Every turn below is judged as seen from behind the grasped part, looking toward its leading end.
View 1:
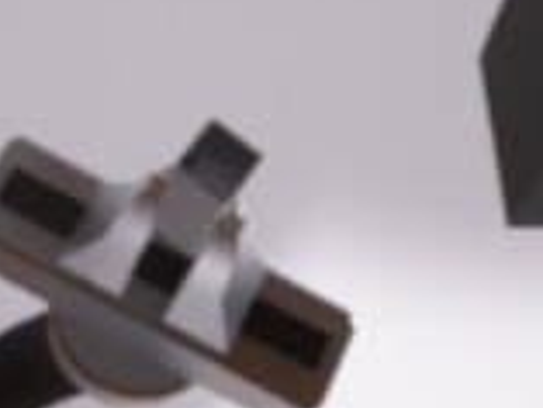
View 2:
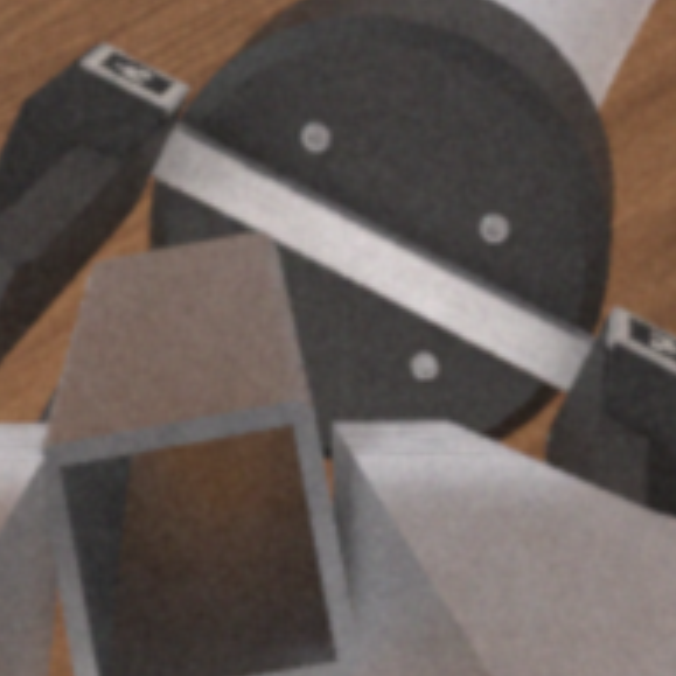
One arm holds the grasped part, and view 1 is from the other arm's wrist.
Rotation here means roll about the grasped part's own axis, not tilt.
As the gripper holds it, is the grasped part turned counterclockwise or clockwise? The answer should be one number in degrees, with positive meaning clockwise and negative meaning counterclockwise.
-10.1
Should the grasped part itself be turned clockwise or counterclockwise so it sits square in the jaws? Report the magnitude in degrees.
10.1° clockwise
